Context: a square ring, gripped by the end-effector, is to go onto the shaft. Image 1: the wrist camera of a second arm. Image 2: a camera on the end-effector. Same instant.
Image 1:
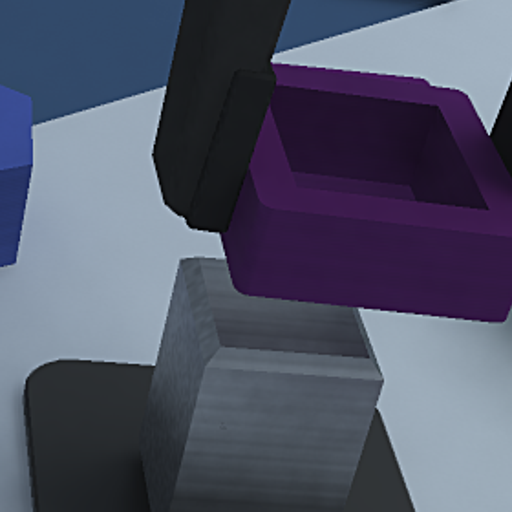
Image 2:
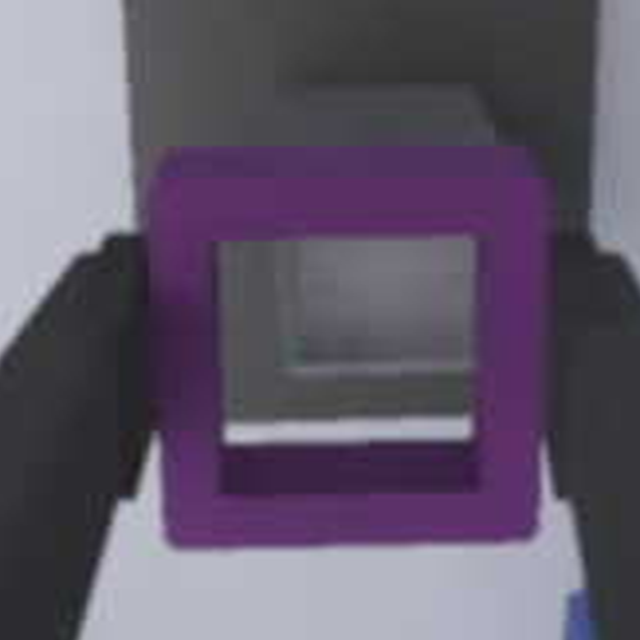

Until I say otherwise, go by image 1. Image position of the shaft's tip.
(281, 306)

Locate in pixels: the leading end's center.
(343, 227)

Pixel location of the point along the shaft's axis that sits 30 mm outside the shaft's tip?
(334, 110)

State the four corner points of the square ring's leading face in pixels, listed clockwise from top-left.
(194, 138), (436, 169), (509, 326), (234, 295)

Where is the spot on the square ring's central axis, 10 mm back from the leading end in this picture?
(365, 163)

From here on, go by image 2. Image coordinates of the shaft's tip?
(394, 273)

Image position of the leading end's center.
(347, 322)

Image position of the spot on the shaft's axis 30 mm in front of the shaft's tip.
(420, 383)

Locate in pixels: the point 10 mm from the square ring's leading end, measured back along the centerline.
(349, 359)

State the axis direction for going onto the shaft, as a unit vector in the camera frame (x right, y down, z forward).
[-0.08, -0.35, 0.93]

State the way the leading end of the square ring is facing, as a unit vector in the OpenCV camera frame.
[-0.04, -0.34, 0.94]

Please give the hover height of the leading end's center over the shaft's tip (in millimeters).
12.7 mm

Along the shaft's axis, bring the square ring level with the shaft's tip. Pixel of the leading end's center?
(341, 279)

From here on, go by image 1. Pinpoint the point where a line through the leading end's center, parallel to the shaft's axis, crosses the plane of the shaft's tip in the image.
(320, 306)

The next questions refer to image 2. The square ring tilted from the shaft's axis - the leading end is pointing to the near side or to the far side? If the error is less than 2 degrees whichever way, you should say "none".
none

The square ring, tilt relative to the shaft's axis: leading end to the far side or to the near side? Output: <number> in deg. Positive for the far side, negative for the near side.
1.4

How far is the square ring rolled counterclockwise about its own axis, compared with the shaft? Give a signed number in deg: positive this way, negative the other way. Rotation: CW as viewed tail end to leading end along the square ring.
0.0

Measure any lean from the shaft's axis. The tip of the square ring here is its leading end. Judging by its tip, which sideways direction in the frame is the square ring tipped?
Right

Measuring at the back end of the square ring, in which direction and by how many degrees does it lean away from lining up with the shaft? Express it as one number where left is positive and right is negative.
+1.7°
